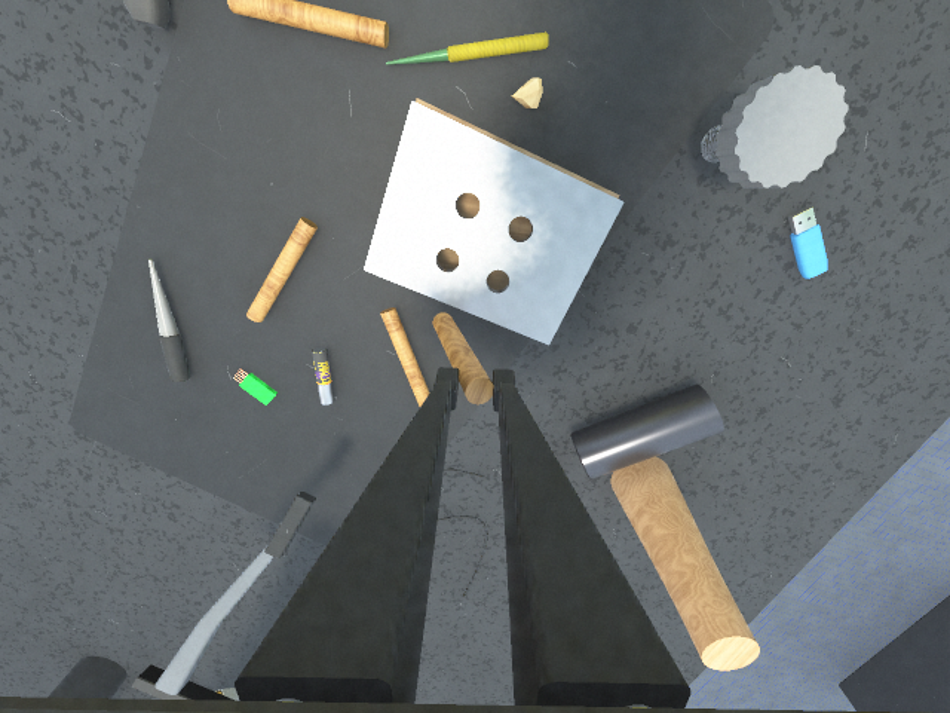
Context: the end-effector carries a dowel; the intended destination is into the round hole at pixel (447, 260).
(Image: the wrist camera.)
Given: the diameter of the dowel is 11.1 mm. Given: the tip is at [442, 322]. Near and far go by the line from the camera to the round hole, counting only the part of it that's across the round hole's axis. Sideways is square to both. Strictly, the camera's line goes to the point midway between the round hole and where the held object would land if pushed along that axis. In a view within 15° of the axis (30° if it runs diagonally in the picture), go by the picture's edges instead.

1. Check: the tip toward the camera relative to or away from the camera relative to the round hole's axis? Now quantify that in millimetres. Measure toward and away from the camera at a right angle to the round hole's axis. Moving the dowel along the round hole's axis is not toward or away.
away, 31 mm
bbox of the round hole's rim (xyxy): [435, 248, 459, 272]
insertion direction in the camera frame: [0.02, -0.41, 0.91]
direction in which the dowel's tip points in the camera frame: [-0.26, -0.40, 0.88]
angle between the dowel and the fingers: 15°

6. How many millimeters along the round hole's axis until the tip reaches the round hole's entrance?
Hard to tell when looking along the axis: roughly 0 to 15 mm. A side view would help.
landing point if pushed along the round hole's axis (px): [443, 320]
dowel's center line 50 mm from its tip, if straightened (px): [429, 358]
